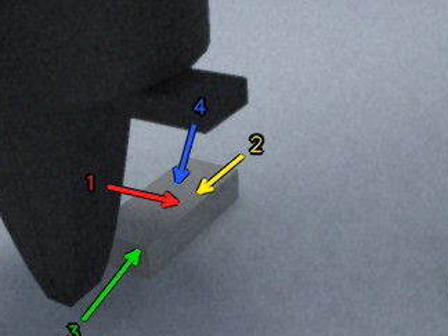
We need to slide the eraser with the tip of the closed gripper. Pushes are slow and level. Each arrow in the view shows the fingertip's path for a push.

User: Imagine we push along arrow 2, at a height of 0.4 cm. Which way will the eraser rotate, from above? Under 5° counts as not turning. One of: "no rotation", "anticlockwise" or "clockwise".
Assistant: no rotation
